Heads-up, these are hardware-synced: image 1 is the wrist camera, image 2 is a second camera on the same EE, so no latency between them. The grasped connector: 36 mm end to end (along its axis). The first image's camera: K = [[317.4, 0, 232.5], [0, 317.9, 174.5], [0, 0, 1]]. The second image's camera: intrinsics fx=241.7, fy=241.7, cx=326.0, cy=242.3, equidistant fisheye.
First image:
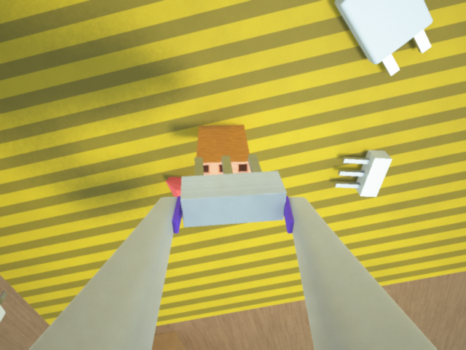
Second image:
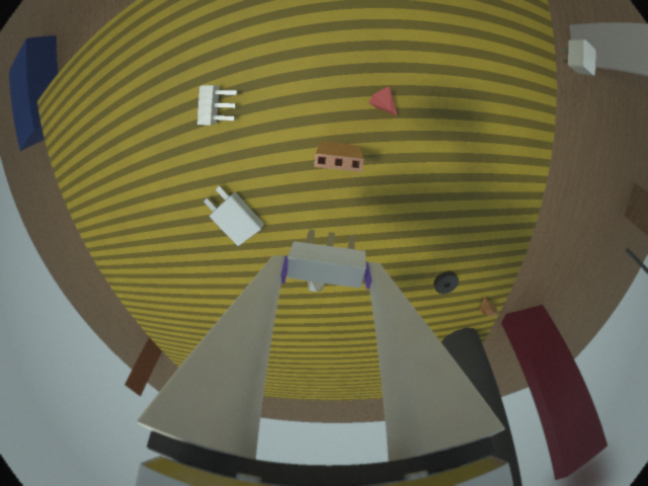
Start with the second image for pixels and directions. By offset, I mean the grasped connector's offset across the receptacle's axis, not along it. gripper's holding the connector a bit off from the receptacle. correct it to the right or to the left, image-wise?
to the right
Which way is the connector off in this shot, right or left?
It's off to the left.
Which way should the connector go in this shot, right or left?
It should go right.
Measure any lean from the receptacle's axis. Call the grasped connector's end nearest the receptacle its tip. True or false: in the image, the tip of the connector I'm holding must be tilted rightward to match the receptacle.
False
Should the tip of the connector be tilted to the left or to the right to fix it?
The tip should be tilted to the left.
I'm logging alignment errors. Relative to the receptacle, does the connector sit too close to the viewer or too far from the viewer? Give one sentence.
It sits too far from the viewer.
